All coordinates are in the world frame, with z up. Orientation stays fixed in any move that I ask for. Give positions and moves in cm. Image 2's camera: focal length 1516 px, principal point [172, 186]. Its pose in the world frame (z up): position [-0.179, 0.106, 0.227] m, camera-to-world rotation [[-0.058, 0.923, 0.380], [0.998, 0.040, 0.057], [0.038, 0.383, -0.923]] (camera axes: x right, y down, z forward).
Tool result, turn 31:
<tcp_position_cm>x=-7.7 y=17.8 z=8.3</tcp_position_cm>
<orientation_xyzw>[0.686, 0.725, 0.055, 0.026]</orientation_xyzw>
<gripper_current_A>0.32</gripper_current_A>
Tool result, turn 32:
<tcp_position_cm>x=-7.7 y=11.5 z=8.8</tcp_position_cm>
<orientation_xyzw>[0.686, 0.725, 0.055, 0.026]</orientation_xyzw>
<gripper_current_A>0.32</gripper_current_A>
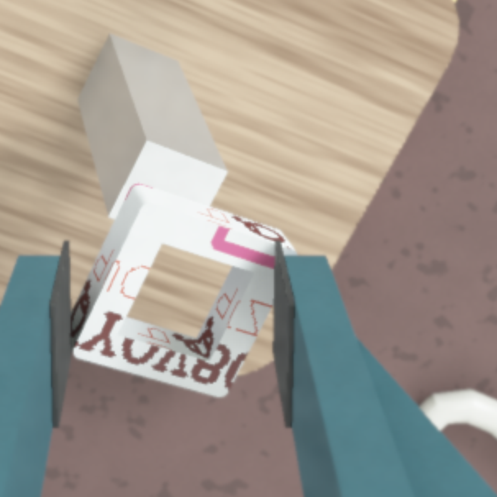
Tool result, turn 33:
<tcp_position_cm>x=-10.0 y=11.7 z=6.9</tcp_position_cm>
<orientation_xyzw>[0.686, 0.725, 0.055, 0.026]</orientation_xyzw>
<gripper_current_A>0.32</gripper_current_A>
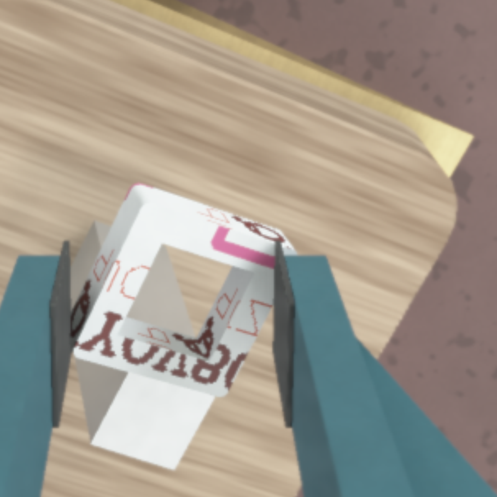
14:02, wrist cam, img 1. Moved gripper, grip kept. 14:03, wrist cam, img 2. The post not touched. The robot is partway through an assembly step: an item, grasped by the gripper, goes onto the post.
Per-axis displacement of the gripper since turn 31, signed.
x=-2.3 y=-6.1 z=-1.4
